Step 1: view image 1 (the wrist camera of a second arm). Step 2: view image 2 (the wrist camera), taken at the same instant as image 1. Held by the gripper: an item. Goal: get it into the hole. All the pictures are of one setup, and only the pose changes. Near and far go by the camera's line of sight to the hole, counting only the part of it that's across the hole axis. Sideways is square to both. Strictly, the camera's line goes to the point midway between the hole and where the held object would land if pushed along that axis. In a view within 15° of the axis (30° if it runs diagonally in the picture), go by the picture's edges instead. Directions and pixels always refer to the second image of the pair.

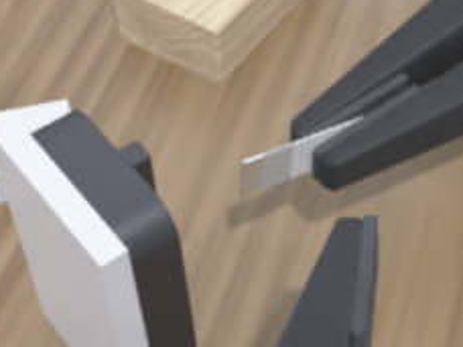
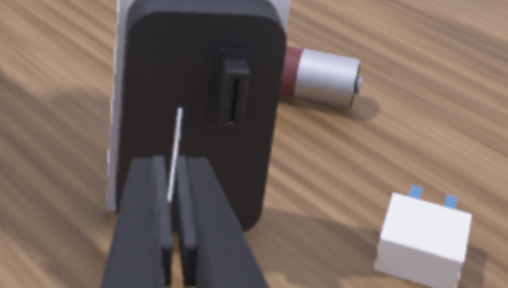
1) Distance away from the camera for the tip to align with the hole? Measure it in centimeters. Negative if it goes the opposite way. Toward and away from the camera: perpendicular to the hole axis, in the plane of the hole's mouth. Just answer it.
0.32
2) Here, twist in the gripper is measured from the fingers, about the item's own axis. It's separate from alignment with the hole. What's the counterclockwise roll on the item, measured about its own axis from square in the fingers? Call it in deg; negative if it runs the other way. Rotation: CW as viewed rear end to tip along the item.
-1
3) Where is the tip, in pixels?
(178, 128)
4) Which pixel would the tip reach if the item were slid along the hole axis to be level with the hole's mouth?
(174, 98)

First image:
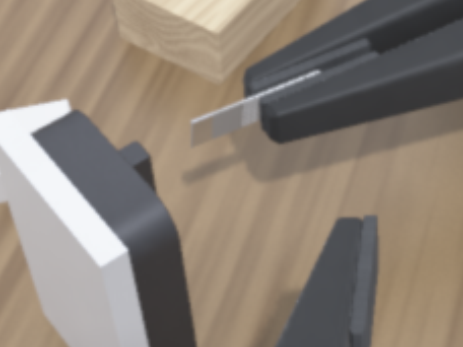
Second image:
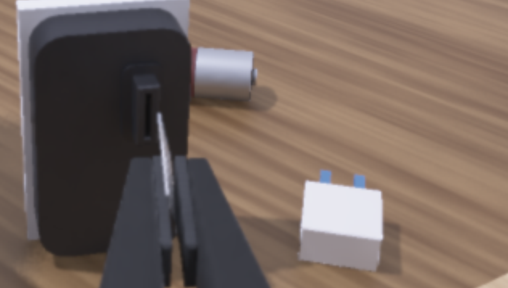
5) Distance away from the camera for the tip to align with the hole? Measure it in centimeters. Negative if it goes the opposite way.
0.13
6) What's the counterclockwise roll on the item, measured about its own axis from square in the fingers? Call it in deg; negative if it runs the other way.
13
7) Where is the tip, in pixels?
(164, 134)
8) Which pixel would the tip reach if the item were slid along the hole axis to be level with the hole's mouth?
(152, 108)

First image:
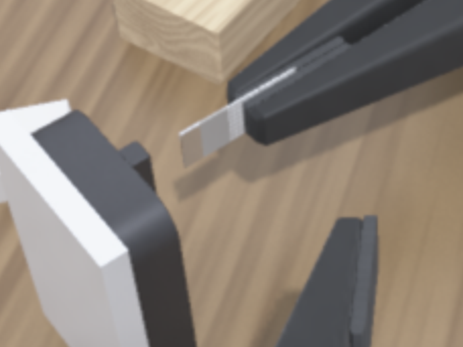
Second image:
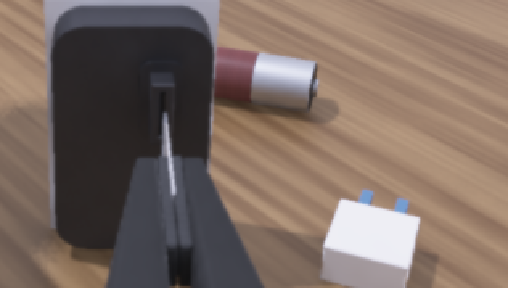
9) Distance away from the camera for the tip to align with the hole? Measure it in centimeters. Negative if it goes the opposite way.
0.00
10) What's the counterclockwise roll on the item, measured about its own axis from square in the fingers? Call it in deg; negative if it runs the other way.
0
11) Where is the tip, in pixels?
(164, 134)
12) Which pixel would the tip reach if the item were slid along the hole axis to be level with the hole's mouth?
(162, 115)

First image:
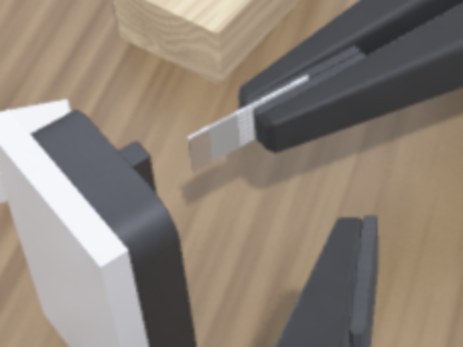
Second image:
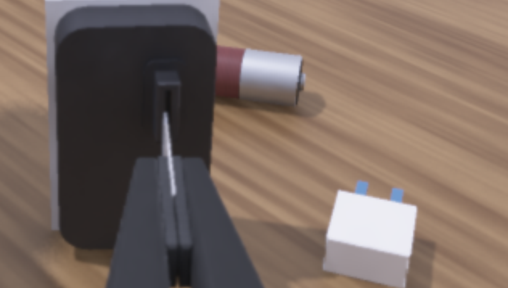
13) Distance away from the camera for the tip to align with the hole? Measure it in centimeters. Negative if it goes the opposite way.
0.04
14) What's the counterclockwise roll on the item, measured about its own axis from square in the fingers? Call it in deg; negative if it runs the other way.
0
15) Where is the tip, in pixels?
(164, 134)
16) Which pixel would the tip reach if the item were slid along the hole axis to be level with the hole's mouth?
(159, 113)

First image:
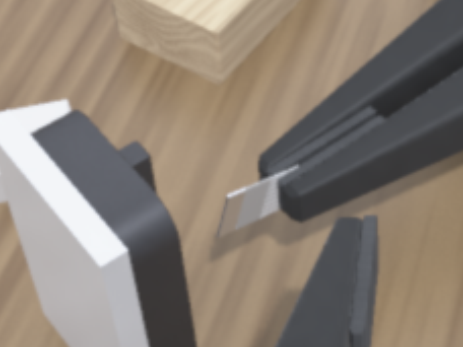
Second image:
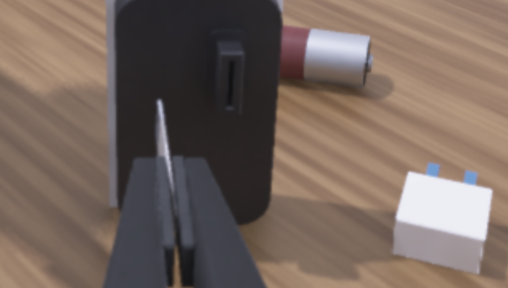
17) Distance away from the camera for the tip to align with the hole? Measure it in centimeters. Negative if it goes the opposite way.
-0.11
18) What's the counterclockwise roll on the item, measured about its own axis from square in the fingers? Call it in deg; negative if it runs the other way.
-1
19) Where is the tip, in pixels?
(158, 117)
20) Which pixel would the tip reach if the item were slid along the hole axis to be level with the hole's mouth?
(156, 102)

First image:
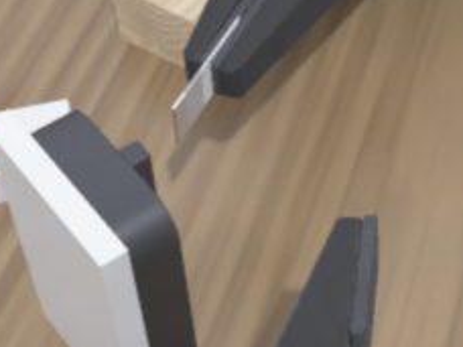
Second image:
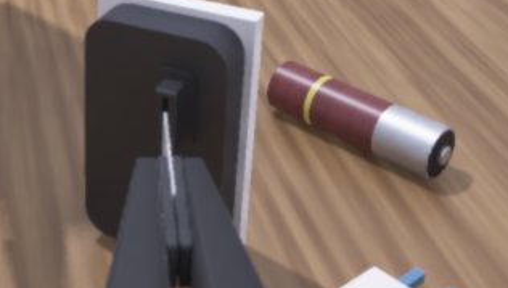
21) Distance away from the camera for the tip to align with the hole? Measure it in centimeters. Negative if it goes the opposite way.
0.41
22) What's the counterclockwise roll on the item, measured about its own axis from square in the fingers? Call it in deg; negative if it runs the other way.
0
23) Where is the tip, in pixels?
(164, 134)
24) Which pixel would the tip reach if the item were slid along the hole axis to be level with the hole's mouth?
(181, 114)
